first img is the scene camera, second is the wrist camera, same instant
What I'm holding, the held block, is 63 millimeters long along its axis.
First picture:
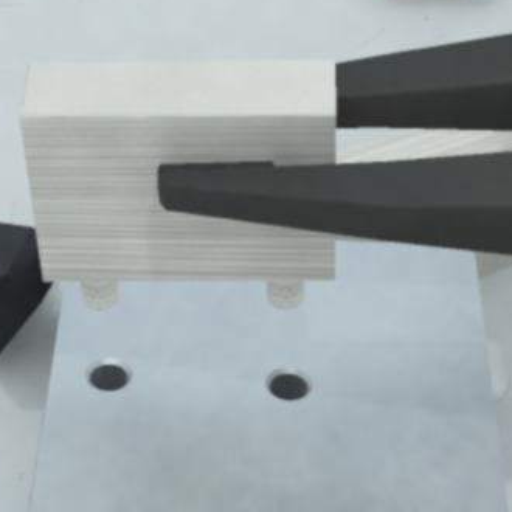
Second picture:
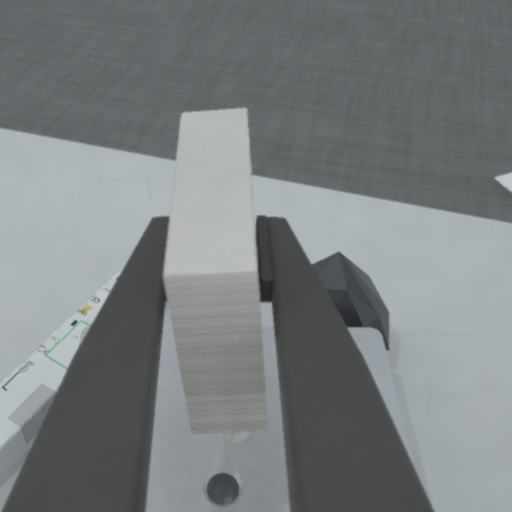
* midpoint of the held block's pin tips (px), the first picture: (193, 297)
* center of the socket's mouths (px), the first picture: (198, 379)
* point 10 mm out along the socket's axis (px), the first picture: (200, 347)
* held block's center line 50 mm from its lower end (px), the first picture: (182, 133)
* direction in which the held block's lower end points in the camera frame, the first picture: [0.04, 0.75, 0.66]
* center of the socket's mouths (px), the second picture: (222, 417)
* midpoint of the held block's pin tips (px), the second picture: (233, 364)
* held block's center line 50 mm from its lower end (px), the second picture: (217, 221)
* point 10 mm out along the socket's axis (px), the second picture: (223, 398)
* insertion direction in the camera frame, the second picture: [0.01, 0.77, 0.64]
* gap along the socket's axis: 22.9 mm
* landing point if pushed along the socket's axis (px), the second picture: (231, 411)
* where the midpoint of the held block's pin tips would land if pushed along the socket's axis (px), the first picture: (190, 370)
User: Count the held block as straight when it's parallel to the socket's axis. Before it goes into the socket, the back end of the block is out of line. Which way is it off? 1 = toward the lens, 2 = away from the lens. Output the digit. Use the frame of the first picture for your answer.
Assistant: 1
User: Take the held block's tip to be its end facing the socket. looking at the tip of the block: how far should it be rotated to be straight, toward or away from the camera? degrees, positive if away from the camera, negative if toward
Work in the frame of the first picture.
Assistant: -5°
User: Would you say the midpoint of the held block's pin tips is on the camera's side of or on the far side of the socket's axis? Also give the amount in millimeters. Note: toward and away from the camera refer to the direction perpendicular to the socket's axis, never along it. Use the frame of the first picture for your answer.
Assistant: far side, 2.7 mm
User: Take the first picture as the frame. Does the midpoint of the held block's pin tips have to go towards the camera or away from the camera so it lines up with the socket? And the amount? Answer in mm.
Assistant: towards, 2.7 mm
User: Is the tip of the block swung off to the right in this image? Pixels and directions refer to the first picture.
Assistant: Yes.
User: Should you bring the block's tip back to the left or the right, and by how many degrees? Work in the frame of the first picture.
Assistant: The left, 4°
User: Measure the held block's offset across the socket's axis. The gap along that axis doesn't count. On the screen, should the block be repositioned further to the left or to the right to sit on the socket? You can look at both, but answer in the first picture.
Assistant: It should be repositioned further to the right.
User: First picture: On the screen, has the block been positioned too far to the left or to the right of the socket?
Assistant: It has been positioned too far to the left.
